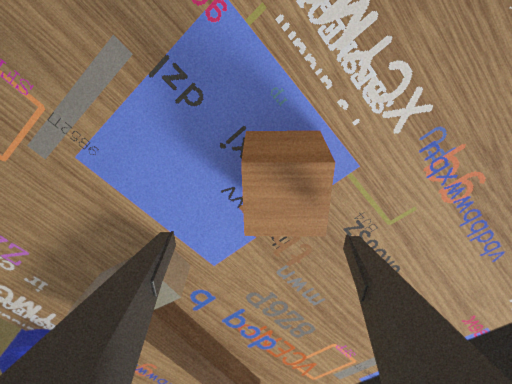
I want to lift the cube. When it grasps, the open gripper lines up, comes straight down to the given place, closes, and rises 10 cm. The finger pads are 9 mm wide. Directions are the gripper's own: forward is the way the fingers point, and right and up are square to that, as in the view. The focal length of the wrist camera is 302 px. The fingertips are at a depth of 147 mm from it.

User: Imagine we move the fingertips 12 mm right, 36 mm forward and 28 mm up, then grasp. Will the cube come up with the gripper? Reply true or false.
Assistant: true

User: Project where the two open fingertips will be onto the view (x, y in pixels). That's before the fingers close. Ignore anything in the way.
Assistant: (206, 155) and (358, 158)

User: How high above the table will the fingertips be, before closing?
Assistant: 25 mm

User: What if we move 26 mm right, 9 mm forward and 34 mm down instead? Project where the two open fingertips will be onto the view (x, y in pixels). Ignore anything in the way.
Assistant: (231, 276) and (376, 279)

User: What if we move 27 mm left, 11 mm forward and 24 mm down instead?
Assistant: (137, 258) and (283, 261)

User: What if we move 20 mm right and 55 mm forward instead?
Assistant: (227, 183) and (355, 185)

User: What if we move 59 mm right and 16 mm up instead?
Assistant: (299, 213) and (480, 217)

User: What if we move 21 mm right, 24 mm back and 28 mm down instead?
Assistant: (214, 320) and (392, 324)

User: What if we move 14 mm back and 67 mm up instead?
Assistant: (139, 108) and (385, 112)

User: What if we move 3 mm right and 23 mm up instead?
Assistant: (174, 197) and (358, 201)
